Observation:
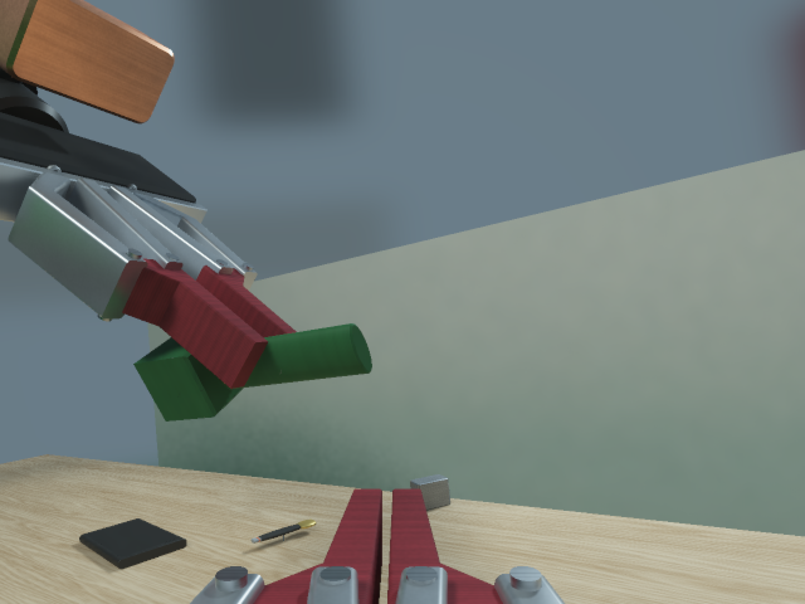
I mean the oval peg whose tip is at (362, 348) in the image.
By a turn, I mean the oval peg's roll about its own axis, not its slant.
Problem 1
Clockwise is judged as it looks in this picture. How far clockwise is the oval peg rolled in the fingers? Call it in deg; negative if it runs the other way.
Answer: -27
